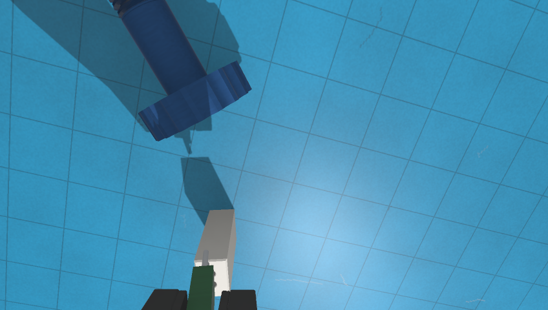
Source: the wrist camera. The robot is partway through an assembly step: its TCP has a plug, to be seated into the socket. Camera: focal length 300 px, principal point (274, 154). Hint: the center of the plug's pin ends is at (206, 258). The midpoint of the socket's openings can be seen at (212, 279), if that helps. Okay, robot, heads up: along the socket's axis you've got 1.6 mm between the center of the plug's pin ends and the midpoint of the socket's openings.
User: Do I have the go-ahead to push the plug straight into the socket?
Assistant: No. Swing the plug's rear end 5° left and 4° away from the camera, pivoting on its leading end. Turn it 2° counterclockwise, as seen from its rear end. Move the plug 2.8 mm right and 7.6 mm away from the camera. Then slide it straight in.
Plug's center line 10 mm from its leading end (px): (203, 284)
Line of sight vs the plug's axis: 34°
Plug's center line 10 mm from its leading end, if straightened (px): (199, 286)
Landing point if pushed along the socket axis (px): (207, 254)
